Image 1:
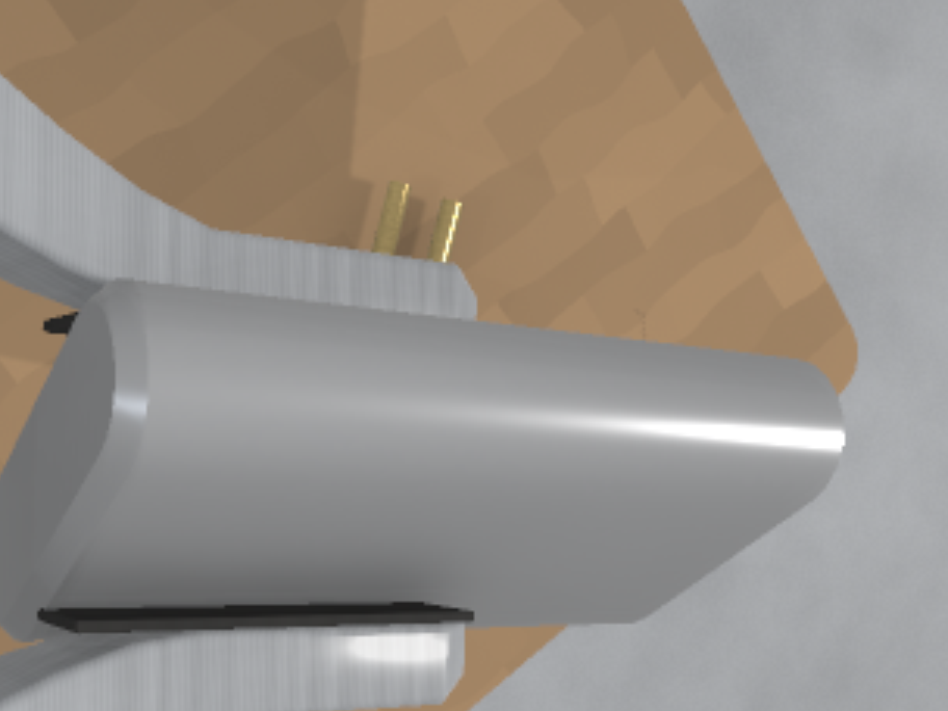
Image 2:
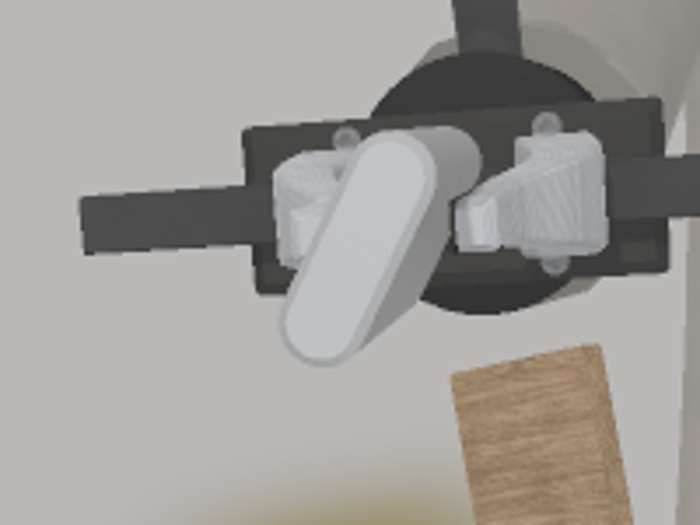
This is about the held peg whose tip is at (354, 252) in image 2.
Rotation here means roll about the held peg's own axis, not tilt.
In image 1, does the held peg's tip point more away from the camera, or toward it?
Away
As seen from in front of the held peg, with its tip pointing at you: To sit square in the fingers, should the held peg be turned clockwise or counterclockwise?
Counterclockwise
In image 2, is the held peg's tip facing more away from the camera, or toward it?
Toward
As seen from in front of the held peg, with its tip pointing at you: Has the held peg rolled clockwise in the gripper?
Yes
